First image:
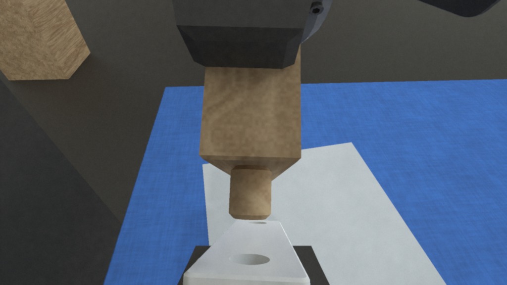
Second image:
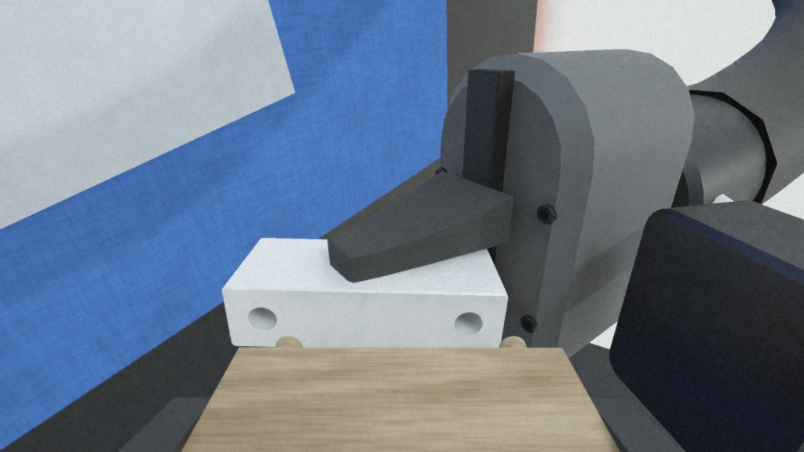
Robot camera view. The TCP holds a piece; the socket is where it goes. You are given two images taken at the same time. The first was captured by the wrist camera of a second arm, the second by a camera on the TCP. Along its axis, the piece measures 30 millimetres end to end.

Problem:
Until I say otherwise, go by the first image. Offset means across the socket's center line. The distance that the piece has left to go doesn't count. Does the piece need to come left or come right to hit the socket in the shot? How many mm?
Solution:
Right, 1 mm
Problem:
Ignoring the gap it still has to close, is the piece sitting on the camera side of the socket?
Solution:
Yes
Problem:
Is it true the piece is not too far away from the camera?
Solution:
Yes
